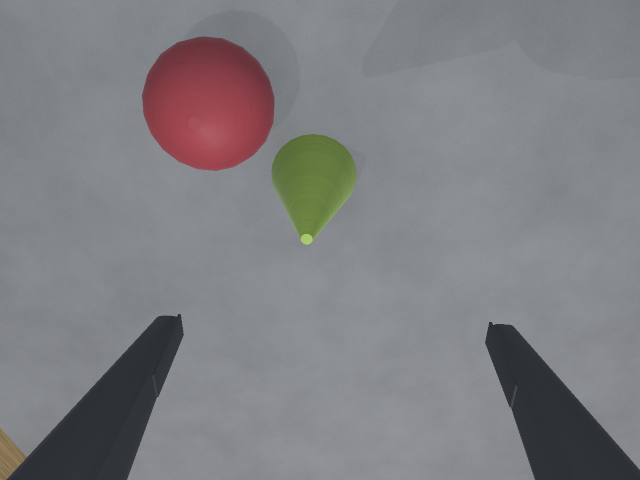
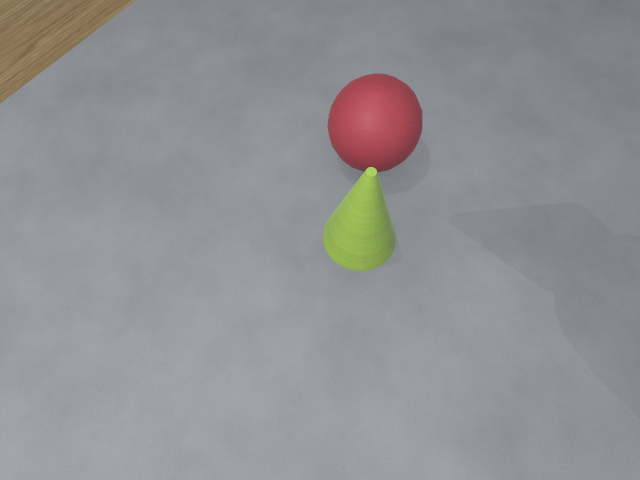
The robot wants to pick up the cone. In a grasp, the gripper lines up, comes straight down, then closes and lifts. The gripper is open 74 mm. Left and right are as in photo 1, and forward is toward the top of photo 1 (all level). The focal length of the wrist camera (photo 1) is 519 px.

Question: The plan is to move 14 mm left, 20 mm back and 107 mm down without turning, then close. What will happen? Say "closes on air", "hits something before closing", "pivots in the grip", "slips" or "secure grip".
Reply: secure grip

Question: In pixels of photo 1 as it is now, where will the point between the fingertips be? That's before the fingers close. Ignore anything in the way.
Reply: (303, 210)

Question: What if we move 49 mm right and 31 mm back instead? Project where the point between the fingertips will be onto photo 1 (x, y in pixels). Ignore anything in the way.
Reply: (512, 424)

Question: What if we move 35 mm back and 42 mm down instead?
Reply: (333, 333)

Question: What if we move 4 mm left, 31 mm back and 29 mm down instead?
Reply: (319, 349)

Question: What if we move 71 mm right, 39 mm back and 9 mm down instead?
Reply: (576, 420)

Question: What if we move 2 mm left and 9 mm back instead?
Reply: (327, 355)

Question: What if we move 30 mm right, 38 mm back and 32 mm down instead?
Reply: (424, 360)

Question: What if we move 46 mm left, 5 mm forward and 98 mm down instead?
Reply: (223, 164)
